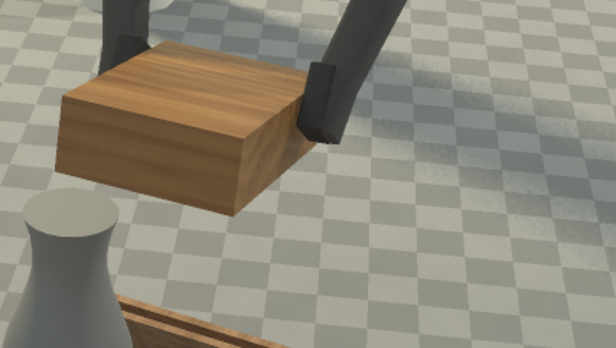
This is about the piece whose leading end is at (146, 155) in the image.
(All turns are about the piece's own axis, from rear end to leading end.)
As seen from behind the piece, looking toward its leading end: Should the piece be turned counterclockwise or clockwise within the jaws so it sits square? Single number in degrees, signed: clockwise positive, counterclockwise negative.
4
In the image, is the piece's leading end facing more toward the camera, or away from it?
toward
